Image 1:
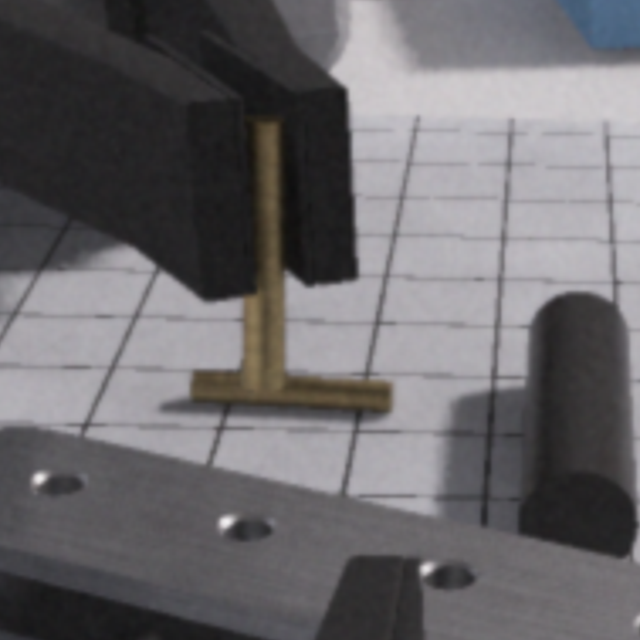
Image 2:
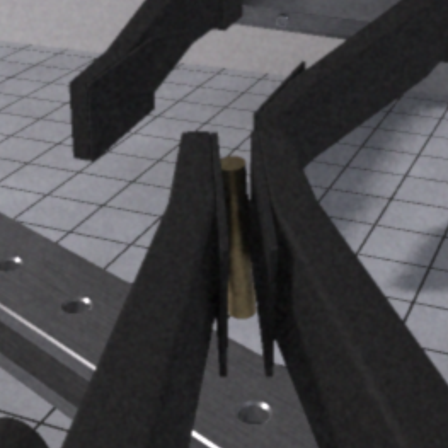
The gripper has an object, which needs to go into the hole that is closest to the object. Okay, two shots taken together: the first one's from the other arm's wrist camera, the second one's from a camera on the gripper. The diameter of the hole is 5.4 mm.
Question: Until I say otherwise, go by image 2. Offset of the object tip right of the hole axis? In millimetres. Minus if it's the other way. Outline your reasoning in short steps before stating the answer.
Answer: Lower end at (242, 311), hole at (253, 412)
Gap along the axis ≈ 18.1 mm
Pushed straight in, it lands at (241, 403)
Its miss has a component of 12.6 px left
Scale that way ≈ 5.89 px/mm
Offset = 12.6 / 5.89 = 2.1 mm
So: -2.1
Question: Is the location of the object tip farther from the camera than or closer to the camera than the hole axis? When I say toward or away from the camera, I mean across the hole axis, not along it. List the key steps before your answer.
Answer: Image 2: lower end at (242, 311), hole at (253, 412)
Image 1: lower end at (264, 384), hole at (247, 526)
Let g be the gap along the axis, d the offset away from image 2's camera, and s the offset to the right in image 2
s ≈ -2.1 mm
In image 2 it looks 16.0 mm out along the axis: 0.81 g + 0.59 d = 16.0
In image 1 it looks 14.9 mm out along the axis: 0.87 g - 0.48 d - 0.1 s = 14.9
Solving: g = 18.1 mm, d = 2.2 mm
So: farther
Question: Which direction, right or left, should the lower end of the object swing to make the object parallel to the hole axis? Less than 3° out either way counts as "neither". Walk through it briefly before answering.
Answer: Lower end at (242, 311)
20 mm back along its center line: (234, 207)
If it were straight, that would be at (243, 200)
The difference has a component of 8.9 px left
At about 6.33 px/mm, that's 8.9 / 6.33 = 1.4 mm
Its rear end leans asin(1.4 / 20) = 4° that way, so its lower end points right
So: left
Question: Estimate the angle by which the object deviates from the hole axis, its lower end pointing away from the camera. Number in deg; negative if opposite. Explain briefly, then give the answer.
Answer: Lower end at (242, 311)
20 mm back along its center line: (234, 207)
If it were straight, that would be at (243, 200)
The difference has a component of 6.0 px closer to the camera
At about 2.64 px/mm, that's 6.0 / 2.64 = 2.3 mm
Its rear end leans asin(2.3 / 20) = 7° that way, so its lower end points farther from the camera
So: 7
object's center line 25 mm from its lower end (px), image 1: (264, 148)
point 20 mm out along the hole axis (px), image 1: (238, 361)
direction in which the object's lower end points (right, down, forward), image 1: [-0.05, 0.93, 0.36]
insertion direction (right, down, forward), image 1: [-0.03, 0.88, 0.48]
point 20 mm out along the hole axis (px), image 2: (255, 308)
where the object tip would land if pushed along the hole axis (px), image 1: (271, 533)
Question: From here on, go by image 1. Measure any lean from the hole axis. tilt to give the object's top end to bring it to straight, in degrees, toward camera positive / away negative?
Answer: +7°
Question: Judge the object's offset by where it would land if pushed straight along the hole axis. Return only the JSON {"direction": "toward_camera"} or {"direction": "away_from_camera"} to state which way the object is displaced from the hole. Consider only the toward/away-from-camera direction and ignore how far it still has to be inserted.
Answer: {"direction": "toward_camera"}
